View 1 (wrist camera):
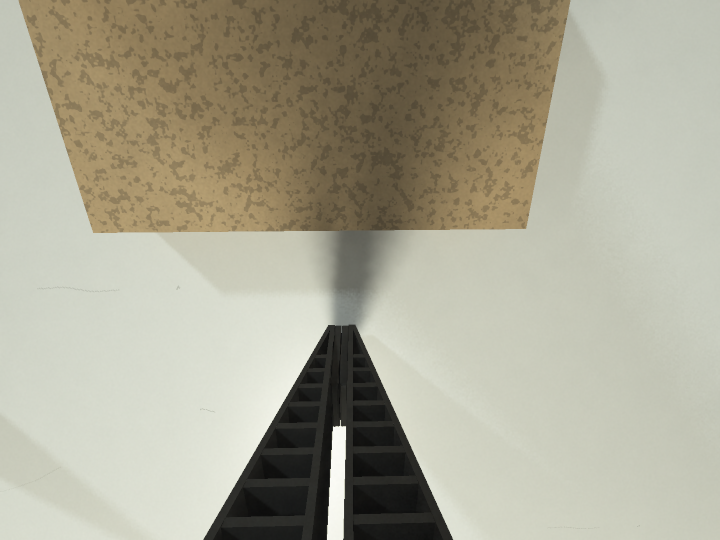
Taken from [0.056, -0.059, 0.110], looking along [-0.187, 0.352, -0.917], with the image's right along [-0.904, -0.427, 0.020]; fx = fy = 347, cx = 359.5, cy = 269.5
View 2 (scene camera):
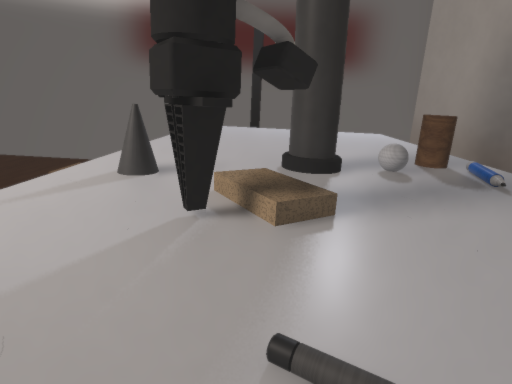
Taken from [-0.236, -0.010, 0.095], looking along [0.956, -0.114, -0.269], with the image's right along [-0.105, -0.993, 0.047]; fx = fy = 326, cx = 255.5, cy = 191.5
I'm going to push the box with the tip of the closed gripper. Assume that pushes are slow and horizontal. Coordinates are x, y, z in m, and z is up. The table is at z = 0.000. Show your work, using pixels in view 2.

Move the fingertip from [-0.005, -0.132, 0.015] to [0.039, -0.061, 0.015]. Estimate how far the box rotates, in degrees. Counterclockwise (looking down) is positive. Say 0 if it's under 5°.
Center of mass: [269, 191]
Path: [374, 212] to [275, 195]
Looking along the push, its line passes 0.024 m left of the center of mass.
Pushing on the left turns it clockwise.
Answer: -10
